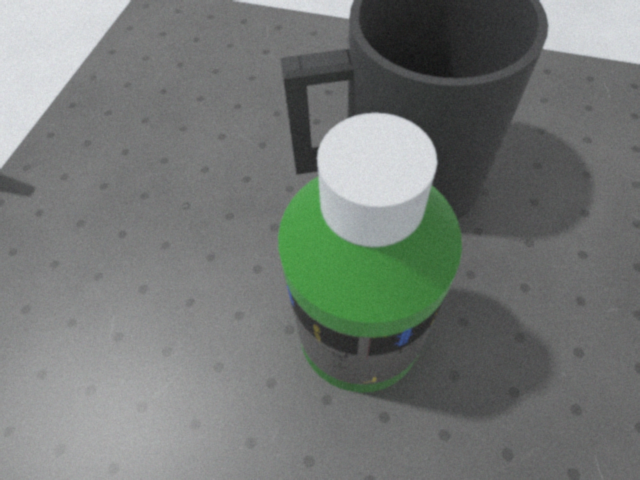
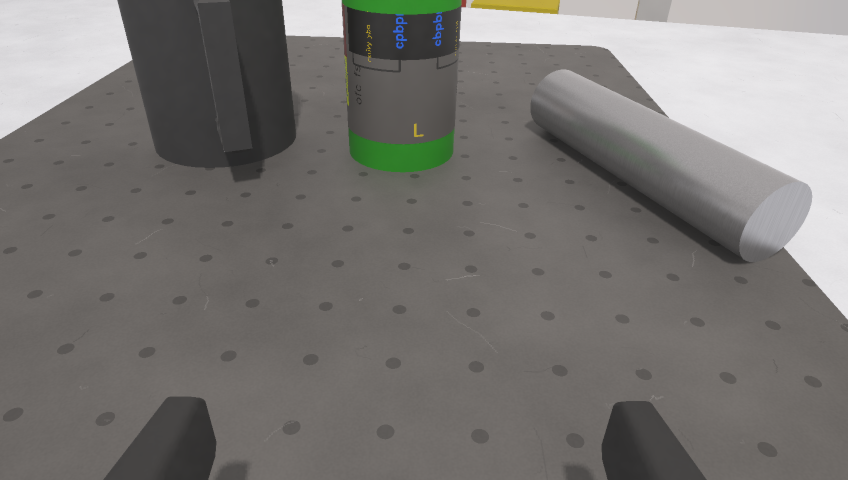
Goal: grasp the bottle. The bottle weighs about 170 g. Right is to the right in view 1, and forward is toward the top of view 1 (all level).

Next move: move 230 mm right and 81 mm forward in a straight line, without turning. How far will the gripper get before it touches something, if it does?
About 202 mm
